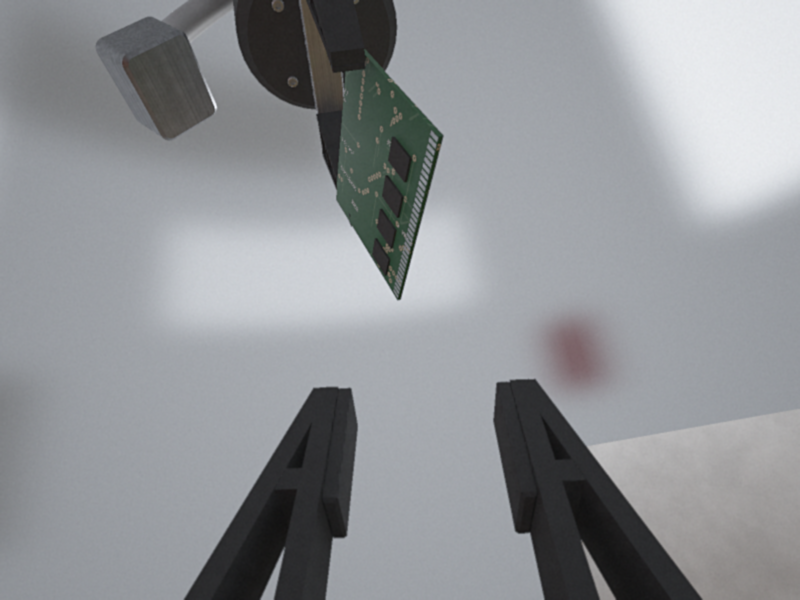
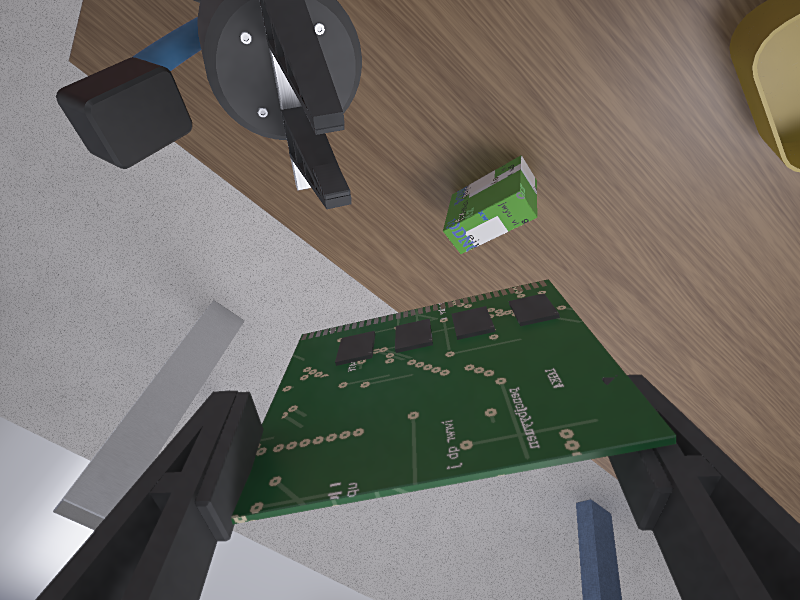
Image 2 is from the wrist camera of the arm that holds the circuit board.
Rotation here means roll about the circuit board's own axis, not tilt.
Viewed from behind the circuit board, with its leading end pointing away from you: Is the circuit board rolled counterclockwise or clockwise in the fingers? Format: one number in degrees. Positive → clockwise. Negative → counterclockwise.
-11
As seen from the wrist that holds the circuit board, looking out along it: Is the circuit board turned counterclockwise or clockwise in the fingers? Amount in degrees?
Counterclockwise, 11 degrees
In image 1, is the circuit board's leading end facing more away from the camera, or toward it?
Toward
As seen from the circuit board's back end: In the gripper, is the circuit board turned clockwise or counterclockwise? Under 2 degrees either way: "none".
Counterclockwise
